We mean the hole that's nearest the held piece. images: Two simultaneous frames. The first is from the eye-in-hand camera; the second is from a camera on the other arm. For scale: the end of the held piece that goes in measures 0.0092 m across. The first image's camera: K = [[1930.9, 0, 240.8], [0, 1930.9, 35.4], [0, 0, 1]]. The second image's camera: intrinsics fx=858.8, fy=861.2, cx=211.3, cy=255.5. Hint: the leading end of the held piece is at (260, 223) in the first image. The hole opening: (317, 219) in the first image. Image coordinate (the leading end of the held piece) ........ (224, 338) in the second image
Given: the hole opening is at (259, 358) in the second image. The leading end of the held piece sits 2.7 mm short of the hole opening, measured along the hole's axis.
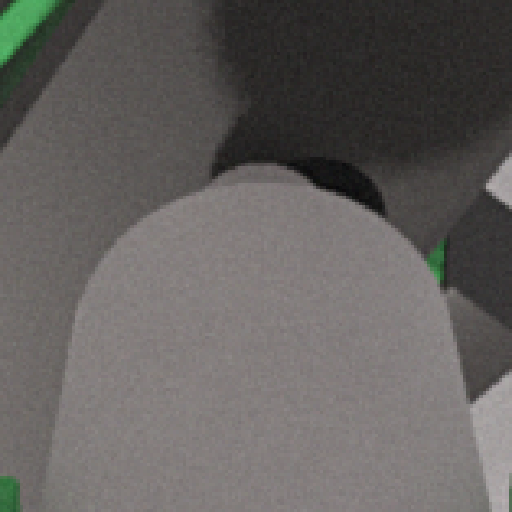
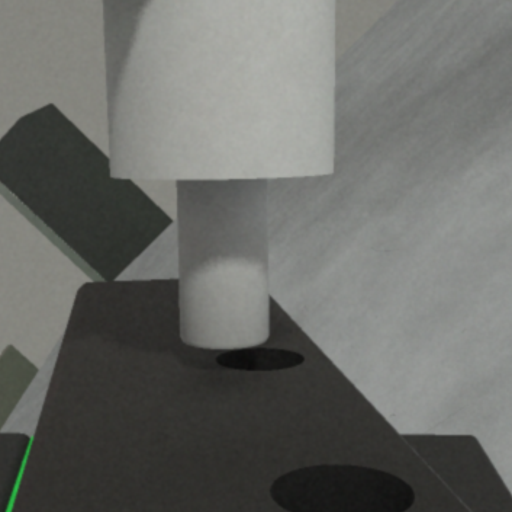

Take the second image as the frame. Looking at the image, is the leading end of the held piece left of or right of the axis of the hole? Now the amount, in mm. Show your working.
Tip at (224, 338), hole at (259, 358)
Gap along the axis ≈ 2.7 mm
Pushed straight in, it lands at (225, 363)
Its miss has a component of 34.7 px left
Scale that way ≈ 9.53 px/mm
Offset = 34.7 / 9.53 = 3.6 mm
Answer: Left, 3.6 mm
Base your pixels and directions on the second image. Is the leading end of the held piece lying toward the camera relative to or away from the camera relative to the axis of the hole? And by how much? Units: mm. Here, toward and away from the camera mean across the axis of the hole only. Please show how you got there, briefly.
The second image: tip at (224, 338), hole at (259, 358)
The first image: tip at (260, 223), hole at (317, 219)
Let g be the gap along the axis, d the offset away from the second image's camera, and s the offset to the right in the second image
s ≈ -3.6 mm
In the second image it looks 2.1 mm out along the axis: 0.97 g + 0.26 d + 0.01 s = 2.1
In the first image it looks 0.0 mm out along the axis: 0.45 g - 0.62 d + 0.64 s = 0.0
Solving: g = 2.7 mm, d = -1.8 mm
Answer: Toward, 1.8 mm
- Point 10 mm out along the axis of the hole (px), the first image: (322, 290)
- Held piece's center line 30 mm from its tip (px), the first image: (264, 482)
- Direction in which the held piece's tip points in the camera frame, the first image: [0.00, -0.36, 0.93]
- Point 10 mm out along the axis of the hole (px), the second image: (258, 265)
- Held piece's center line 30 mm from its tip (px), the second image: (219, 41)
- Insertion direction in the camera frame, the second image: [0.02, 0.99, 0.14]
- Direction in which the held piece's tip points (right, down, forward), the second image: [0.02, 0.99, 0.14]
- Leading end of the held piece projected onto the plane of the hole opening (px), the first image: (260, 205)
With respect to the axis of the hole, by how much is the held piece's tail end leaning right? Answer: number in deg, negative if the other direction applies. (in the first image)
0
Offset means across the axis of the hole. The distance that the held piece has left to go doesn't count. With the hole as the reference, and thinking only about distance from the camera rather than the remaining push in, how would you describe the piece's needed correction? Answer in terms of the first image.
Further from the camera
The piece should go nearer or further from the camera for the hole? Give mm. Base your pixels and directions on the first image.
Further, 1.2 mm.
